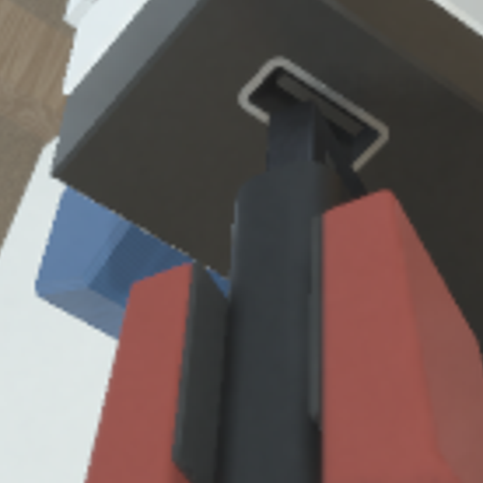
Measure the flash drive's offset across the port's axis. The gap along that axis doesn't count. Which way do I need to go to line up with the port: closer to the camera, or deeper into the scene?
Deeper into the scene.

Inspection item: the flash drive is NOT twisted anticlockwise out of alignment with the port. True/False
True
